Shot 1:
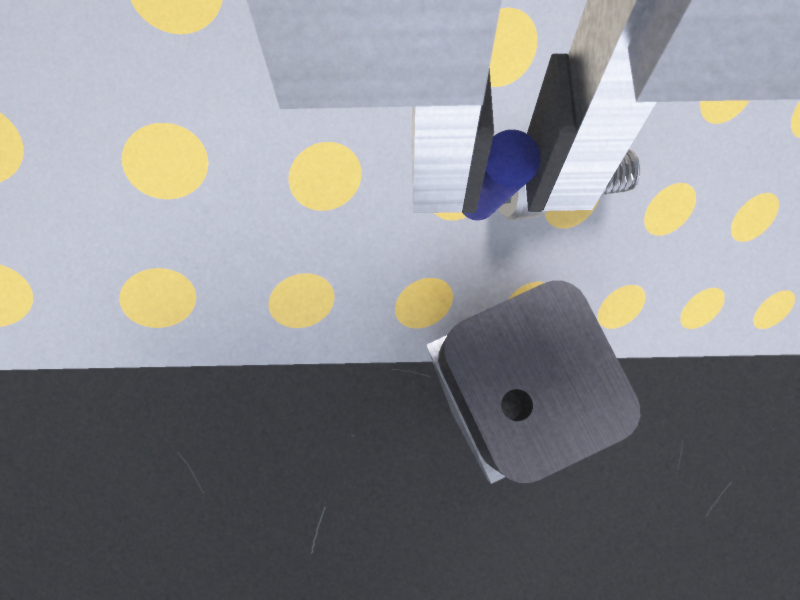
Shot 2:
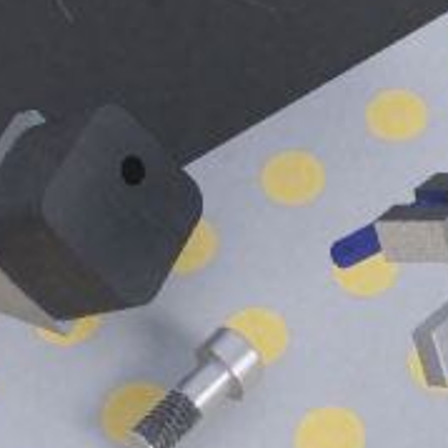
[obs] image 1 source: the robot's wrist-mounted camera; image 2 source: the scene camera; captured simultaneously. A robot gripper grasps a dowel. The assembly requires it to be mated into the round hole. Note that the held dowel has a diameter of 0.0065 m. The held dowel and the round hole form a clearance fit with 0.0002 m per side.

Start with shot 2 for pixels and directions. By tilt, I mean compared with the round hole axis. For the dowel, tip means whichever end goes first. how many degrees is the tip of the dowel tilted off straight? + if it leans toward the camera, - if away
-3°
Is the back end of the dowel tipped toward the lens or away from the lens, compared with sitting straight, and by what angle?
Toward the lens, 3°
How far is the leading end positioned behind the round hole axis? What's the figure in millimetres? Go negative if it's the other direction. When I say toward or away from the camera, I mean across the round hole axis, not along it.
21.4
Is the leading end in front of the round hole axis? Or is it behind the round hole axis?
behind
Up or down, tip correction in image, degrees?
Up 10°
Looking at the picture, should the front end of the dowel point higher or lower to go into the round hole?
higher
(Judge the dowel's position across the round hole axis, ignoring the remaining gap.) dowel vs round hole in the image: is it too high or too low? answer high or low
low
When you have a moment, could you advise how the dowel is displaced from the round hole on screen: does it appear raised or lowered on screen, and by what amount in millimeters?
Lowered, 28.4 mm
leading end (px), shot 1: (477,200)
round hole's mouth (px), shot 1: (517,405)
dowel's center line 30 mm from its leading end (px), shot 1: (505,166)
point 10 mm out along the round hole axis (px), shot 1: (525,404)
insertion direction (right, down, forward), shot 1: [0.01, 0.16, 0.99]
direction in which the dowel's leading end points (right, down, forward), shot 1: [0.01, -0.01, 1.00]
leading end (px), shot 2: (342,254)
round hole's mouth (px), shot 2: (132,170)
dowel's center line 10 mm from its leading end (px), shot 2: (368,241)
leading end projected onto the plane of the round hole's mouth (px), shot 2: (224,278)
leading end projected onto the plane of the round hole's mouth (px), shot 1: (458,257)
